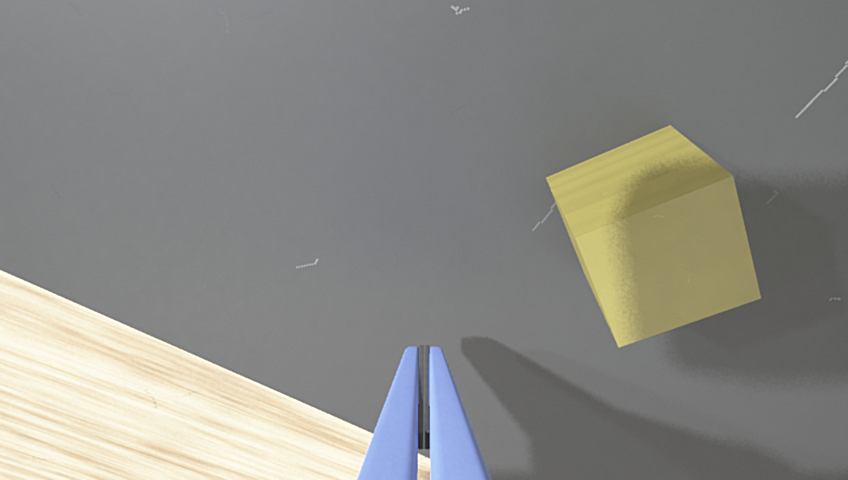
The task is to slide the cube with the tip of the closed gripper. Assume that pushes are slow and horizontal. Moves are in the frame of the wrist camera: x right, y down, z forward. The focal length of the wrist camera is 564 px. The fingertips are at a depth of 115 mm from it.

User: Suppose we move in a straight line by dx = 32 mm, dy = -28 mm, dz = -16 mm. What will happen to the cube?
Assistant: It slides, and turns clockwise by about 35° (seen from above).
